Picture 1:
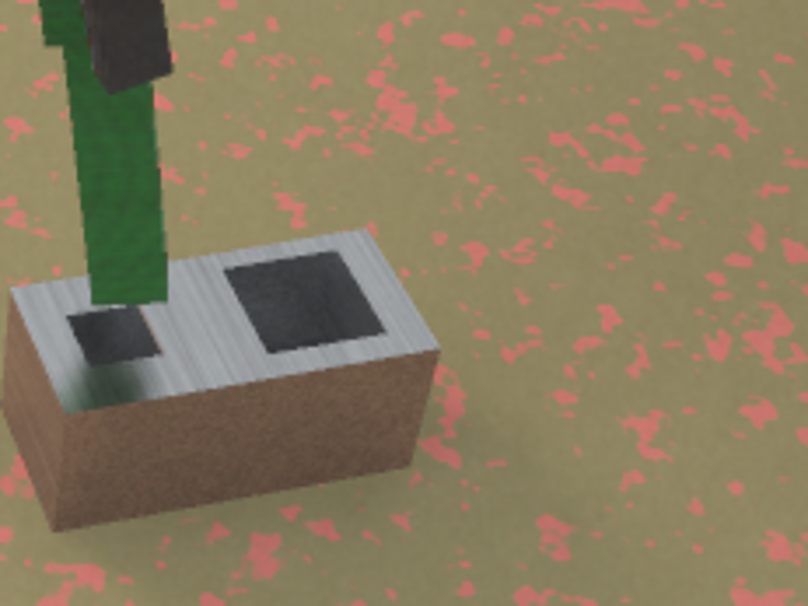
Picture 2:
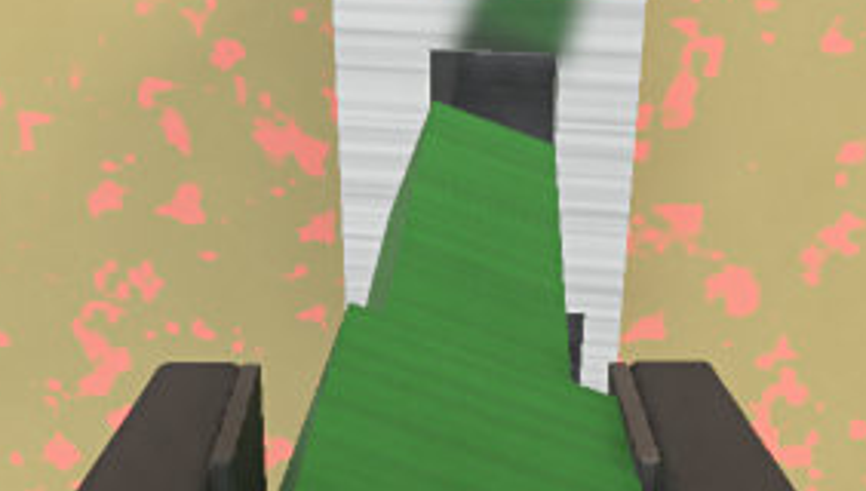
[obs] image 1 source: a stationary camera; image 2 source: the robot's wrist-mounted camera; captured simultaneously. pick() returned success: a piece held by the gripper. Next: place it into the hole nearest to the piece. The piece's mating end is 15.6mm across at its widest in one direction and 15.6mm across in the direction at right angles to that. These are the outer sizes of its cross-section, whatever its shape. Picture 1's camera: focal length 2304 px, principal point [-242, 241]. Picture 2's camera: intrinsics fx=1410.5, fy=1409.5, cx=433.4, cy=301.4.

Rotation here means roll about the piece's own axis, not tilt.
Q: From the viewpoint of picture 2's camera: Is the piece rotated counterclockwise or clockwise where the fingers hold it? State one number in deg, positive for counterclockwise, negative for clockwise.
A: -20.4

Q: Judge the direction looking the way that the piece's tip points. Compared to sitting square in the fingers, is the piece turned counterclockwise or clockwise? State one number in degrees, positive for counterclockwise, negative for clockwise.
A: -20.4

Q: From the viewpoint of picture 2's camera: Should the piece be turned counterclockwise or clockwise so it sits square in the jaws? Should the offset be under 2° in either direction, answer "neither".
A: counterclockwise

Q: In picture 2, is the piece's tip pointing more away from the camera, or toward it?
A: away
